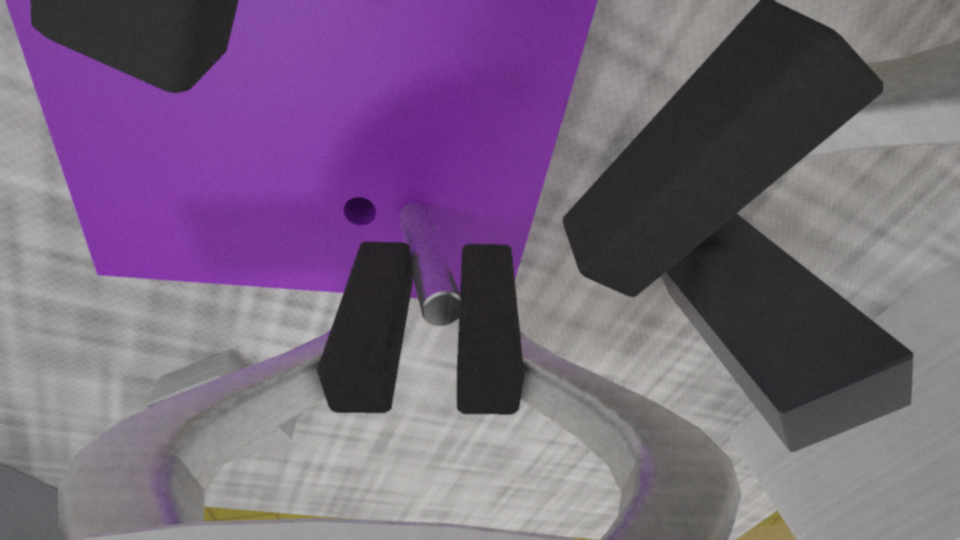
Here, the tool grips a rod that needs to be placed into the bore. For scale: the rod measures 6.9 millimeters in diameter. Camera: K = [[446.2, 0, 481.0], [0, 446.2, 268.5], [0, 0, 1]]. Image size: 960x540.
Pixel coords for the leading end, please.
(414, 216)

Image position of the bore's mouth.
(359, 211)

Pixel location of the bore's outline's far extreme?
(359, 225)

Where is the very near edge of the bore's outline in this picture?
(360, 197)

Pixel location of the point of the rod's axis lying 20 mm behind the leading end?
(427, 259)

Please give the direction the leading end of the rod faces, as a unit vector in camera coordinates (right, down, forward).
[-0.25, -0.51, 0.83]

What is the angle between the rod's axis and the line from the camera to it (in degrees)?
25

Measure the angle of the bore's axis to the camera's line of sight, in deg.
28

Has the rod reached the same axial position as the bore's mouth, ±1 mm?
Yes

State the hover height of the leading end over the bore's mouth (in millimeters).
0.8

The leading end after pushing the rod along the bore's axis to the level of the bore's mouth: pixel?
(414, 214)

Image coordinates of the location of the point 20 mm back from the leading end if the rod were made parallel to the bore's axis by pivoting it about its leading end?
(415, 266)

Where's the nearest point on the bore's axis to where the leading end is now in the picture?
(359, 213)

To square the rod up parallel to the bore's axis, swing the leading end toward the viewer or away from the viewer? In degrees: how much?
5° toward

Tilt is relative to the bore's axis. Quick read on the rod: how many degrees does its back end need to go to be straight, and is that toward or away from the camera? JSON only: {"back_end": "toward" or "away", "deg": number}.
{"back_end": "away", "deg": 5}

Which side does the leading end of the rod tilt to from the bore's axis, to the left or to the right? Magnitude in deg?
6° left
